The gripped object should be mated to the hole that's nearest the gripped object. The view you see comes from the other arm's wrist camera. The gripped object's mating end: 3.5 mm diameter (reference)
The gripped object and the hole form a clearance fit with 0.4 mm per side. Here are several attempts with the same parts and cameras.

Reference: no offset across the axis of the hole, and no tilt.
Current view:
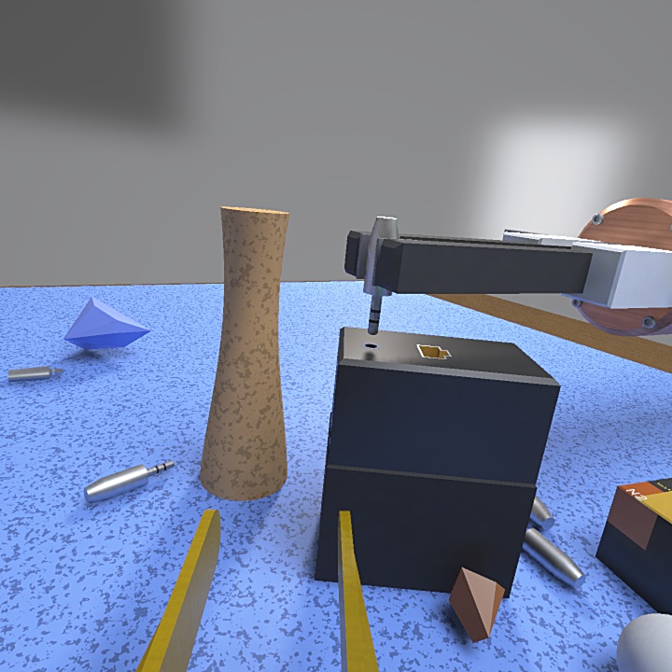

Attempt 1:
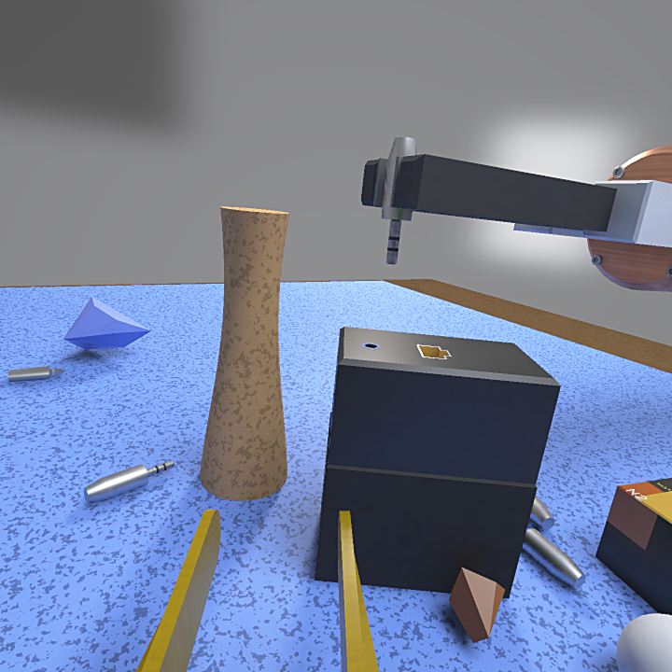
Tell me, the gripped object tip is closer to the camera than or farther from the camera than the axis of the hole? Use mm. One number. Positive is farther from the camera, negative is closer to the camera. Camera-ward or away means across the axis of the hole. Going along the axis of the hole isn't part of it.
2
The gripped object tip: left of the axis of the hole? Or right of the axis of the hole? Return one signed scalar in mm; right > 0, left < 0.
3
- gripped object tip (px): [391, 264]
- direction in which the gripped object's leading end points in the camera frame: [-0.08, 0.97, 0.23]

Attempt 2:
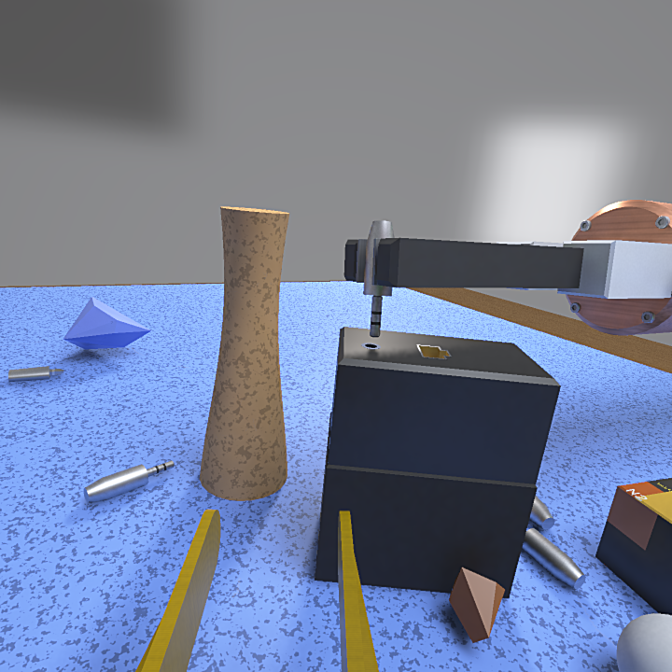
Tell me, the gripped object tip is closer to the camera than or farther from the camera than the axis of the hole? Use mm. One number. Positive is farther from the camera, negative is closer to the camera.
1
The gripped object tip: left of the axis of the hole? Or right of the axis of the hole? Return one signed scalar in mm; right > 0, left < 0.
1
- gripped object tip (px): [374, 336]
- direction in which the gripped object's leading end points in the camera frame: [-0.06, 0.99, 0.12]

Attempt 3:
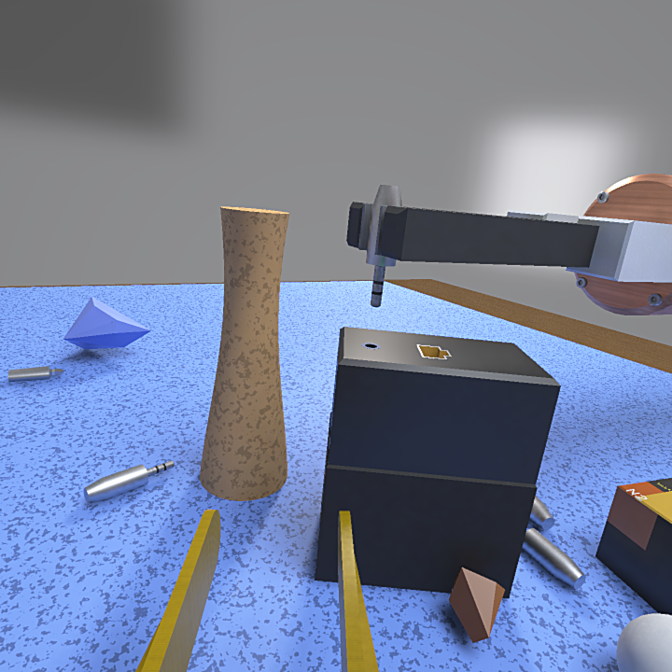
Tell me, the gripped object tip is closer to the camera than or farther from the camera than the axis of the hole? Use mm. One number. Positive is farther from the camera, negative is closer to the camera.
0
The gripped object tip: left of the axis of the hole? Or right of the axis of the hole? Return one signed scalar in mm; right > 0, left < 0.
0
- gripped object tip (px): [375, 306]
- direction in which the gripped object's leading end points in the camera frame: [-0.09, 0.95, 0.29]

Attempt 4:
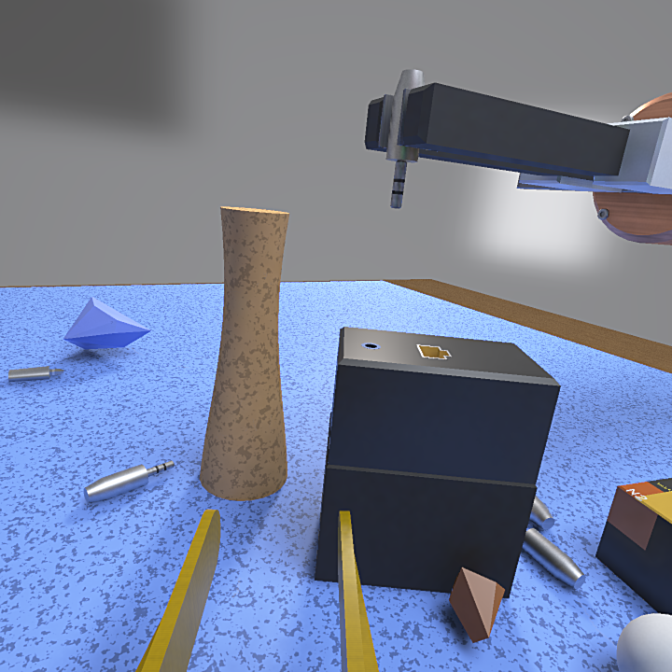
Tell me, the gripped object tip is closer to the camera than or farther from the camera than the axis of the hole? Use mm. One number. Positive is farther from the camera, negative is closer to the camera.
1
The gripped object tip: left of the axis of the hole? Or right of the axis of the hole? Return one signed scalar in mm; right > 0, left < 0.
2
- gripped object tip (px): [395, 208]
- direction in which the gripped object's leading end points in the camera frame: [-0.09, 0.95, 0.29]

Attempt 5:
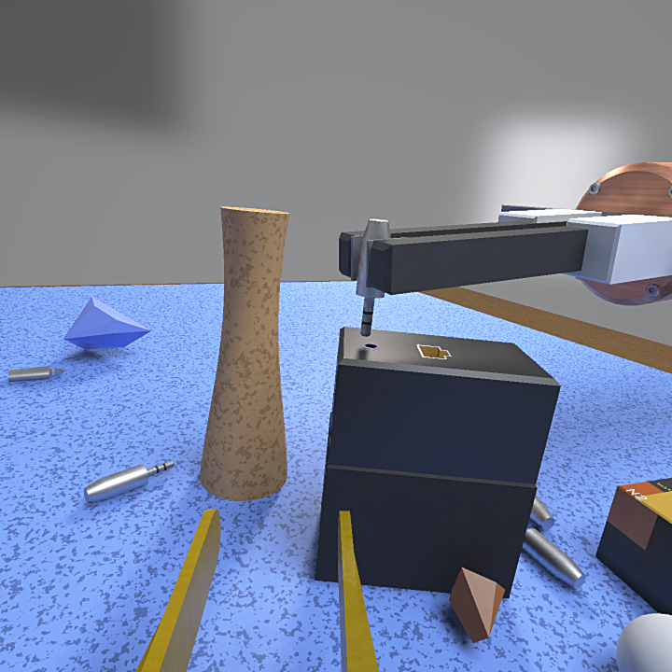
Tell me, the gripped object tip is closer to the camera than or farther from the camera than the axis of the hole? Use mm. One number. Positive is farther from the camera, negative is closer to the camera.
1
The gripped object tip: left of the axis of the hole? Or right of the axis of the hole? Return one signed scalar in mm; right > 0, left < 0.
-2
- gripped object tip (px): [365, 335]
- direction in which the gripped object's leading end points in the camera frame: [-0.09, 0.95, 0.29]

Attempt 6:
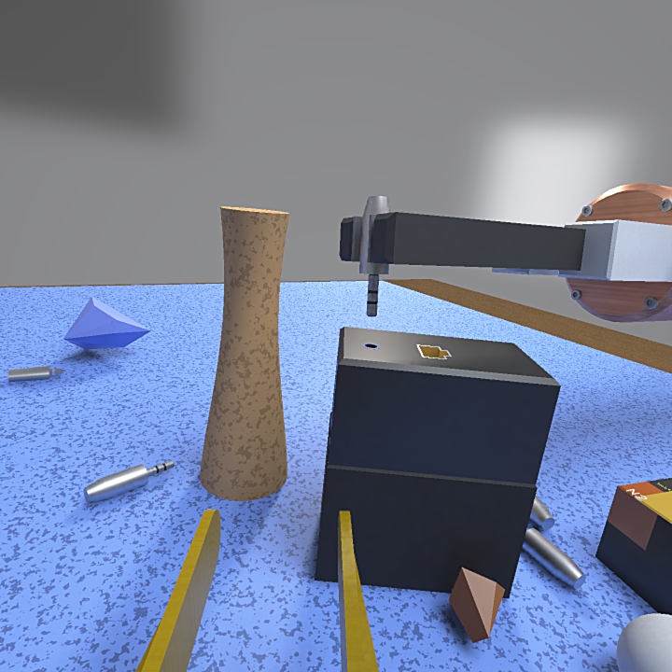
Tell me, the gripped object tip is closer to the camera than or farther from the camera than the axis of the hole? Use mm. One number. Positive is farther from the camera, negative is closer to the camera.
-1
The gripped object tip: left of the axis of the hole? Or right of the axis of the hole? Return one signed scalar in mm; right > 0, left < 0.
-1
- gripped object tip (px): [371, 316]
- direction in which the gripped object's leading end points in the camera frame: [-0.04, 0.98, 0.17]

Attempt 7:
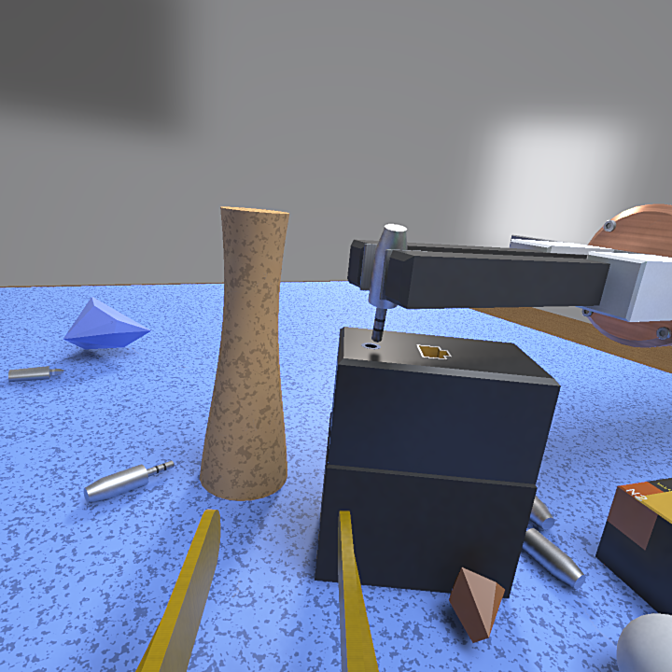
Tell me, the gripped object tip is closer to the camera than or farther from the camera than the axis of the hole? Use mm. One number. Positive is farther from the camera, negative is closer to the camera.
-3
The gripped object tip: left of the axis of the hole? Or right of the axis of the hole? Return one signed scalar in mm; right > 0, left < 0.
2
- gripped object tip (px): [376, 340]
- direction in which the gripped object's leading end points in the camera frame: [-0.10, 0.87, 0.49]
